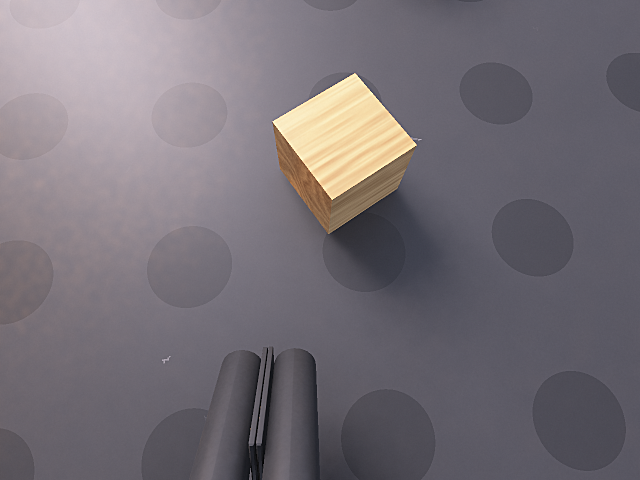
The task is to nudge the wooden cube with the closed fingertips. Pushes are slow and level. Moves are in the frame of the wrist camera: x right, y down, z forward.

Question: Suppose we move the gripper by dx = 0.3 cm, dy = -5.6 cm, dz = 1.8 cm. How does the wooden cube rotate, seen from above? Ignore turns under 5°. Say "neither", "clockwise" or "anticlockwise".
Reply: clockwise

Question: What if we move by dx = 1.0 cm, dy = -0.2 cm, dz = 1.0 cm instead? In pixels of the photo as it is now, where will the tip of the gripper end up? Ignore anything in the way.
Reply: [312, 344]

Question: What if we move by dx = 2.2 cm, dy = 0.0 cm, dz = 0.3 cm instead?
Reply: [363, 360]
